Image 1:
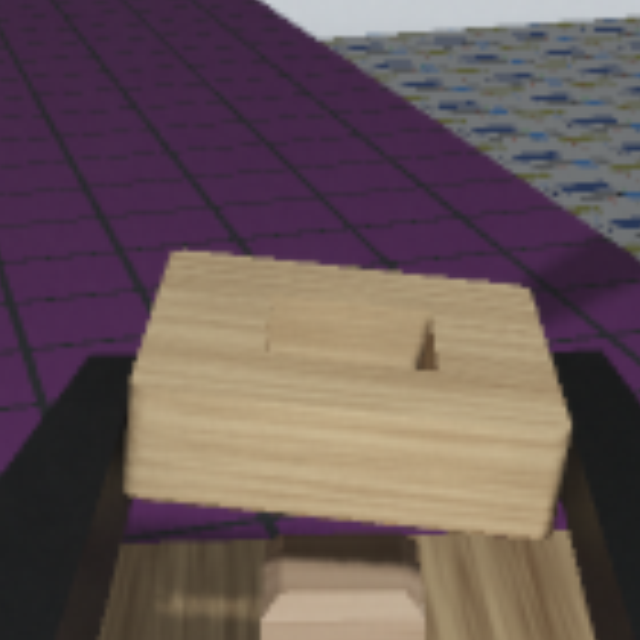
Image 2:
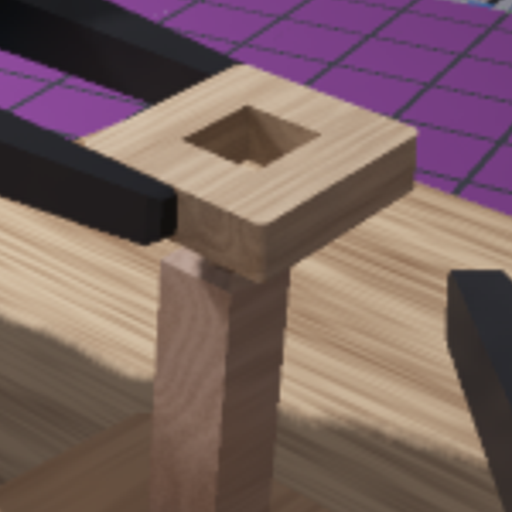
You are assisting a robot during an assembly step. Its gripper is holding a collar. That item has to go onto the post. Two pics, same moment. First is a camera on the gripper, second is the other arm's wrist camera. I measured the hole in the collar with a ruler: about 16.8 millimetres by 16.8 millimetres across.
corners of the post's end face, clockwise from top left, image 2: (177, 250), (223, 229), (276, 252), (230, 274)
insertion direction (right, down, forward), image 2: [-0.04, 0.90, 0.43]
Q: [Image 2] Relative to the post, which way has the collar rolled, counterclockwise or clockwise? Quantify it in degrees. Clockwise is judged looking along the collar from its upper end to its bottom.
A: clockwise, 1°
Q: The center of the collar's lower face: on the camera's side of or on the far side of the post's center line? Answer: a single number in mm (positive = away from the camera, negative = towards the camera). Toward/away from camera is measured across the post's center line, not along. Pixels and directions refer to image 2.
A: -2.8
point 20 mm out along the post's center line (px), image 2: (234, 146)
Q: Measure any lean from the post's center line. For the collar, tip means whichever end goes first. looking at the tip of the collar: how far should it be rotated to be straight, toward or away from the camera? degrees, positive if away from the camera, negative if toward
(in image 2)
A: -6°
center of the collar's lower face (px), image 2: (251, 194)
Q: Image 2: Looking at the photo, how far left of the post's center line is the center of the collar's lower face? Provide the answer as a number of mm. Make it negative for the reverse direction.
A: -3.6
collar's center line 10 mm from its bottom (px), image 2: (251, 142)
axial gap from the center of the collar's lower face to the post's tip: 12.7 mm
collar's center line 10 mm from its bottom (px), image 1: (350, 341)
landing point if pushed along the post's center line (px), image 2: (246, 260)
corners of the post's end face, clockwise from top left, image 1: (282, 534), (399, 532), (404, 591), (280, 593)
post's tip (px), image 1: (341, 562)
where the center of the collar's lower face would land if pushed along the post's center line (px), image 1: (340, 541)
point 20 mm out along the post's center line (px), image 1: (339, 382)
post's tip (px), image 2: (226, 251)
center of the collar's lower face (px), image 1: (339, 431)
